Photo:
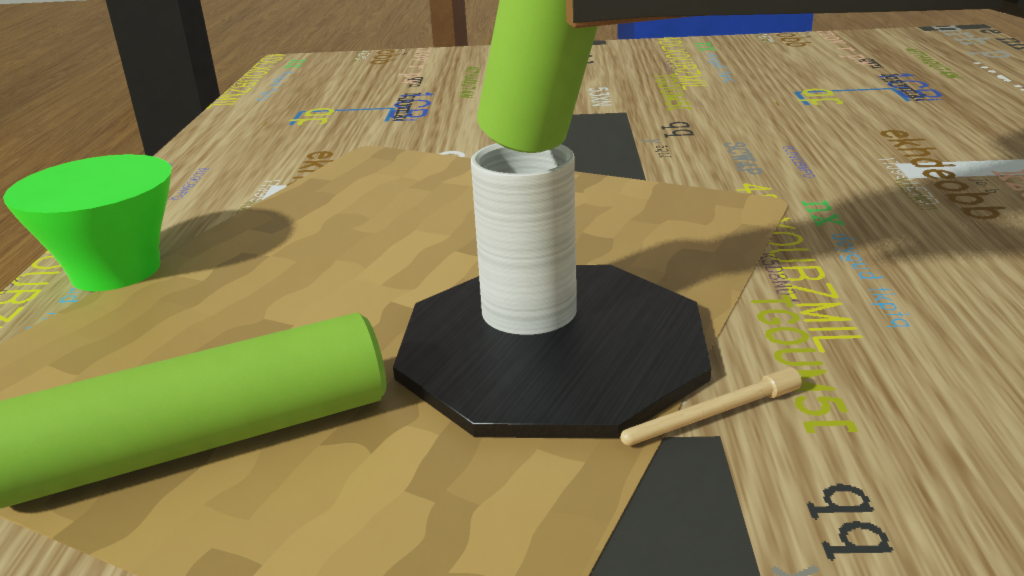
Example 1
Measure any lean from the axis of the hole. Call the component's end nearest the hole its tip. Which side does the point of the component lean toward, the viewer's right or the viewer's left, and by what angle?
The viewer's left, 14°

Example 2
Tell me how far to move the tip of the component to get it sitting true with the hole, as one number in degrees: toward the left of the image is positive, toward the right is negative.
-14°

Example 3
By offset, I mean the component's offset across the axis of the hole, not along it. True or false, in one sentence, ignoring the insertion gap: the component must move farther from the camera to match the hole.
True, it must move farther from the camera.

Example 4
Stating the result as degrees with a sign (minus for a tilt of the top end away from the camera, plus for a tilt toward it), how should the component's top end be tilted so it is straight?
-16°

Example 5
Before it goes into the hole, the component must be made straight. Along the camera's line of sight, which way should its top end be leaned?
Away from the camera
